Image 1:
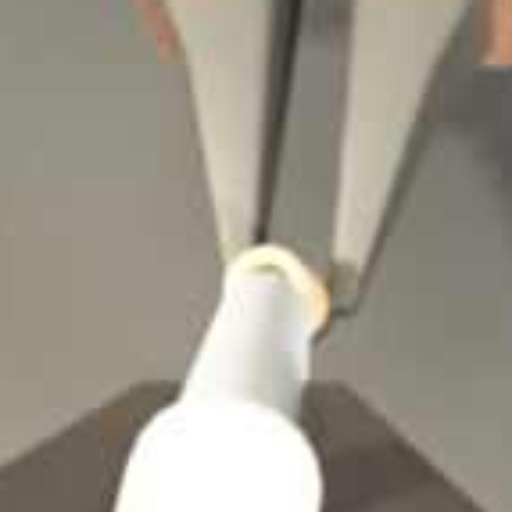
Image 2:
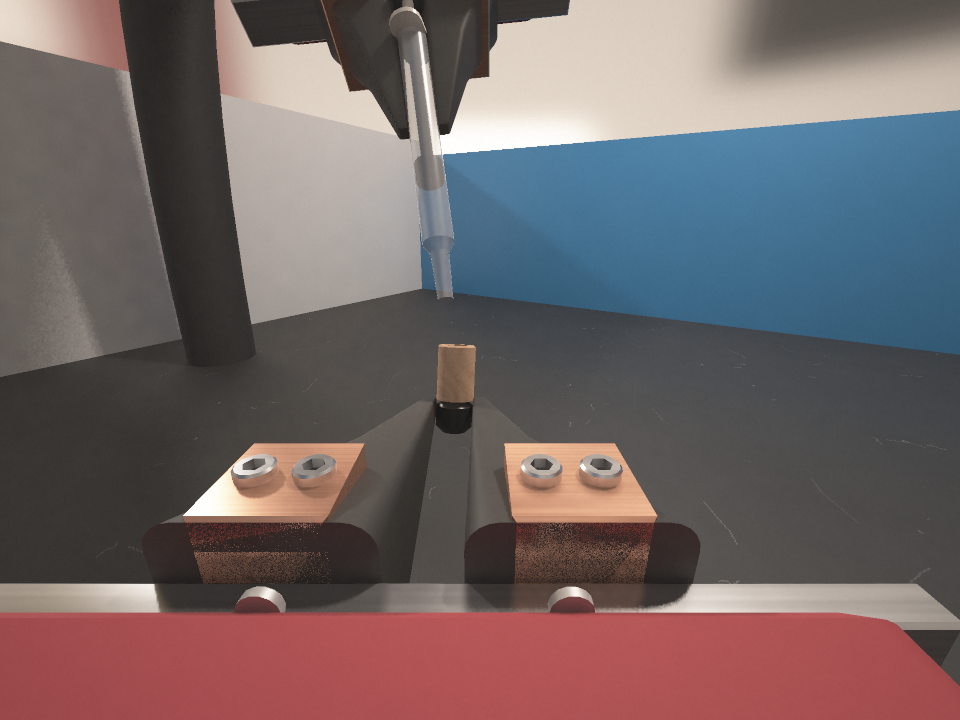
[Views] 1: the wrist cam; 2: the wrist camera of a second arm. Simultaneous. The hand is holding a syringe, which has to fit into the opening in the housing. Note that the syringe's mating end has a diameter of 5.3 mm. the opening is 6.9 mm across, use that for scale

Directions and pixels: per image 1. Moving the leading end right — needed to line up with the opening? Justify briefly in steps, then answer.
Leading end at (272, 289), opening at (265, 288)
Gap along the axis ≈ 12.3 mm
Pushed straight in, it lands at (294, 302)
Its miss has a component of 29.2 px right
Scale that way ≈ 7.95 px/mm
Offset = 29.2 / 7.95 = 3.7 mm
=> No
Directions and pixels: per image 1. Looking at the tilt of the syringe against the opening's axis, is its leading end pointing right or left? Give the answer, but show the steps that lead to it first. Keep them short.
Leading end at (272, 289)
50 mm back along its center line: (246, 393)
If it were straight, that would be at (142, 209)
The difference has a component of 98.5 px right
At about 11.99 px/mm, that's 98.5 / 11.99 = 8.2 mm
Its rear end leans asin(8.2 / 50) = 9° that way, so its leading end points left
=> Left
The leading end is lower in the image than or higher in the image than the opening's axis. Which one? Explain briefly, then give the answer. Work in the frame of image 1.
Leading end at (272, 289), opening at (265, 288)
Gap along the axis ≈ 12.3 mm
Pushed straight in, it lands at (294, 302)
Its miss has a component of 14.4 px toward the bottom of the picture
Scale that way ≈ 8.04 px/mm
Offset = 14.4 / 8.04 = 1.8 mm
=> Lower
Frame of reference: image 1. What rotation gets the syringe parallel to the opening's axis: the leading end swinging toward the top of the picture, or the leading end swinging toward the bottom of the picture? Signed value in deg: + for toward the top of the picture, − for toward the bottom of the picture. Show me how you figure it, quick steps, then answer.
Leading end at (272, 289)
50 mm back along its center line: (246, 393)
If it were straight, that would be at (142, 209)
The difference has a component of 181.0 px toward the bottom of the picture
At about 12.23 px/mm, that's 181.0 / 12.23 = 14.8 mm
Its rear end leans asin(14.8 / 50) = 17° that way, so its leading end points toward the top of the picture
=> -17
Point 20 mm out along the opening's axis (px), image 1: (225, 264)
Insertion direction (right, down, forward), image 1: [0.14, 0.15, 0.98]
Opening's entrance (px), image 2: (457, 345)
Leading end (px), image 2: (445, 299)
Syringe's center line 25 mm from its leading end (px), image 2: (435, 218)
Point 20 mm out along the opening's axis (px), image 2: (460, 271)
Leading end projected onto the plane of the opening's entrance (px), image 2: (444, 344)
